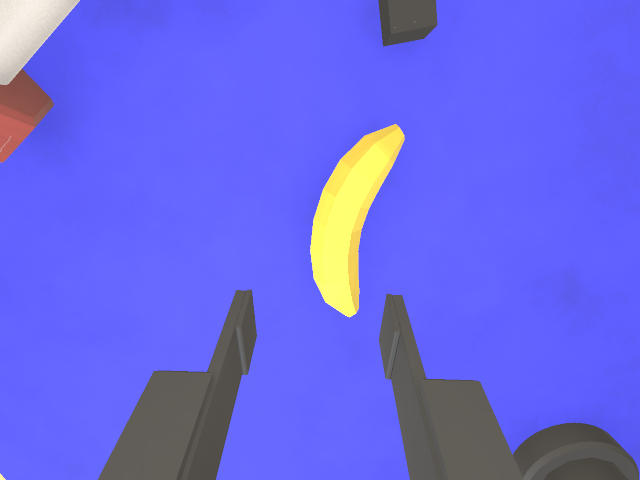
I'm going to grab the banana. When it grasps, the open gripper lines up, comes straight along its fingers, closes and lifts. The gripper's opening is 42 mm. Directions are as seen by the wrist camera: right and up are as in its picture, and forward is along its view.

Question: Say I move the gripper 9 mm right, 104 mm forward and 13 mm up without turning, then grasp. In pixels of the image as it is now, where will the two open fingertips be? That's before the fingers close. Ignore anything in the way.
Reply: [300, 256] and [365, 258]

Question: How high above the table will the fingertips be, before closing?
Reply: 9 mm

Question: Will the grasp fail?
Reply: No

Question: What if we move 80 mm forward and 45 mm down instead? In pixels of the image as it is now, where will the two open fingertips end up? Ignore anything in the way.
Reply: [282, 361] and [355, 364]

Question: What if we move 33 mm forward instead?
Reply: [269, 296] and [367, 299]

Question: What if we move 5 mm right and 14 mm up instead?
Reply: [268, 269] and [396, 273]

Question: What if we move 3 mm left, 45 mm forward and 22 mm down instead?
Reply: [266, 338] and [356, 340]

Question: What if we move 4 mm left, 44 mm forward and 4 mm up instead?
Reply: [265, 283] and [356, 285]

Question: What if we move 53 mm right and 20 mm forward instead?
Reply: [400, 302] and [508, 305]

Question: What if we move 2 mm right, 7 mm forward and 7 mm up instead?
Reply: [265, 289] and [385, 293]

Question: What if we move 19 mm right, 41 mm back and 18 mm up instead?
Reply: [309, 268] and [512, 274]
